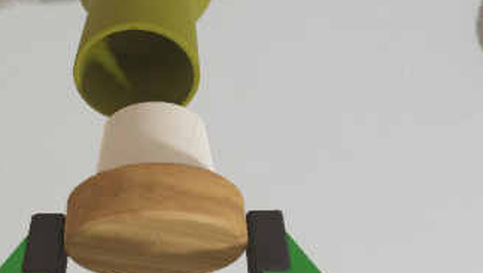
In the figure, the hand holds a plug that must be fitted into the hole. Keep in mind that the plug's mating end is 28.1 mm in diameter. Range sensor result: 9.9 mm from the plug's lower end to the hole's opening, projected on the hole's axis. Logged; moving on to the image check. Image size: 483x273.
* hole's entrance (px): (136, 78)
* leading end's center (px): (154, 134)
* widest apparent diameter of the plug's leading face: 102 px
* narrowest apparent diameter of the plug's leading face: 59 px
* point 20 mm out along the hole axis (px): (131, 135)
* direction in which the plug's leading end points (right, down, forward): [-0.02, -0.90, 0.44]
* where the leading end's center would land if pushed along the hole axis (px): (154, 107)
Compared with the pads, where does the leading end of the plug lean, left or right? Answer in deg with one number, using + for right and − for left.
-1.4
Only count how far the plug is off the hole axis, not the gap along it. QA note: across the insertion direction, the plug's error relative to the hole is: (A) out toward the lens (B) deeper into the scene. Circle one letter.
B
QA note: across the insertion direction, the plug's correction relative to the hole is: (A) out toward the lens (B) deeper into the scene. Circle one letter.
A
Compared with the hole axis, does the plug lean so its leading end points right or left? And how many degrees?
left, 2.5 degrees
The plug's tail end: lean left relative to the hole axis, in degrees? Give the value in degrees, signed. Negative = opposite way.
-2.5
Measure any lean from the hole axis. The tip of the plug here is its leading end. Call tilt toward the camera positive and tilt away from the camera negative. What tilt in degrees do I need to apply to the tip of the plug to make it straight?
-9.8°
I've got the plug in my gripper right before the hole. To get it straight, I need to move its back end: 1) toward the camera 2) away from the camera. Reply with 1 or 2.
1
